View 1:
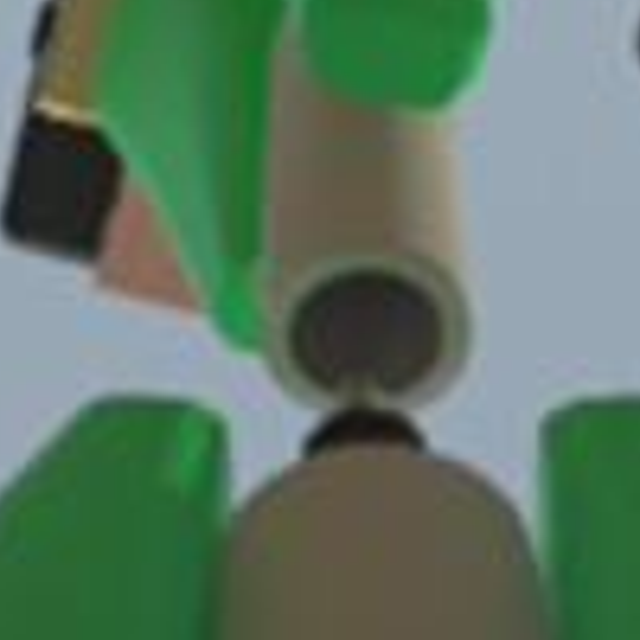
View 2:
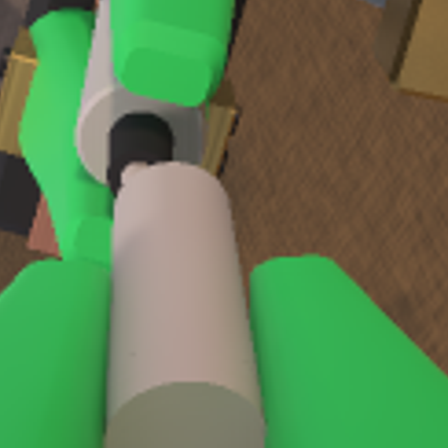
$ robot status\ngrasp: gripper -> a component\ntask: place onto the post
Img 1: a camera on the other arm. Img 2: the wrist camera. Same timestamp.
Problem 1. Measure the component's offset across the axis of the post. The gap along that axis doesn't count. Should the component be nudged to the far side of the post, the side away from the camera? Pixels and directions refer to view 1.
Yes
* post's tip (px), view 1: x=359, y=395
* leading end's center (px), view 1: x=366, y=337
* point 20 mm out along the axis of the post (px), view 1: x=346, y=239
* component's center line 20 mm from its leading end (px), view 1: x=360, y=181
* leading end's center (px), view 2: x=171, y=212
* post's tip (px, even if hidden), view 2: x=137, y=206
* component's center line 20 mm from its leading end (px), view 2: x=178, y=309
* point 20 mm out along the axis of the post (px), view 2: x=131, y=305
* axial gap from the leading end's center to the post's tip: 0.3 mm
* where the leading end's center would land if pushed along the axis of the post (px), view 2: x=171, y=211
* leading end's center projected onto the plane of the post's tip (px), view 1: x=366, y=340

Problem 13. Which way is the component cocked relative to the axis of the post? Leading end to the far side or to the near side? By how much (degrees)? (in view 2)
far side, 1 degree

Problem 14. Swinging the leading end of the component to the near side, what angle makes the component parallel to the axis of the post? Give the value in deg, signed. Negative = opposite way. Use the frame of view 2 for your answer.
1

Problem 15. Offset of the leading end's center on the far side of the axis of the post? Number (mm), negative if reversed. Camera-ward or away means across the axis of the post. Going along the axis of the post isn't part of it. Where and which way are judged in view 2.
0.4
